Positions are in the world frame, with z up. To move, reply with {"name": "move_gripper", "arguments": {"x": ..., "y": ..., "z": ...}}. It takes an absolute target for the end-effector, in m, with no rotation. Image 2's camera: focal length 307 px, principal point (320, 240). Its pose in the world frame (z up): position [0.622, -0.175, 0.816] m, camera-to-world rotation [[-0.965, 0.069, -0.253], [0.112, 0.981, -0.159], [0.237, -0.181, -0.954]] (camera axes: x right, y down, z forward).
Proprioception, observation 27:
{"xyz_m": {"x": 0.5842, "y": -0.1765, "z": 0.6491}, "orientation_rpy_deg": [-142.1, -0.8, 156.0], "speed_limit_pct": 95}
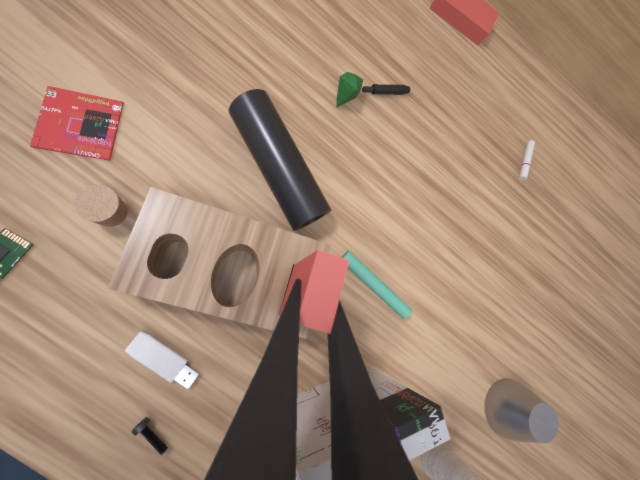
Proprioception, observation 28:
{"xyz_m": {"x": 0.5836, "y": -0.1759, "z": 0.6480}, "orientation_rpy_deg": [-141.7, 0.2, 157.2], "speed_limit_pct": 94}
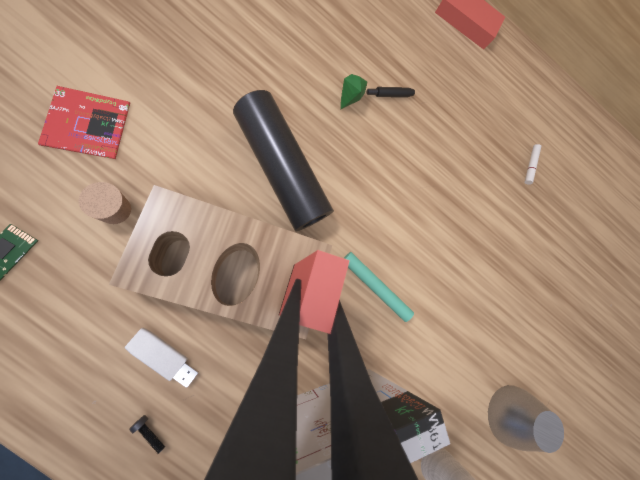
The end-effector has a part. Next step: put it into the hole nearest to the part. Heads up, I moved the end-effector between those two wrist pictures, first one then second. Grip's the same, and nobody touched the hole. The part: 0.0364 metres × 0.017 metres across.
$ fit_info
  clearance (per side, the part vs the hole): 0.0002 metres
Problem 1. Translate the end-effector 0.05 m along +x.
{"name": "move_gripper", "arguments": {"x": 0.6336, "y": -0.1759, "z": 0.6480}}

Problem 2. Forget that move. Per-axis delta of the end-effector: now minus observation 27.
{"x": -0.0006, "y": 0.0006, "z": -0.0011}

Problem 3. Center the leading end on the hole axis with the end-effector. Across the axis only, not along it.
{"name": "move_gripper", "arguments": {"x": 0.5836, "y": -0.1760, "z": 0.6480}}
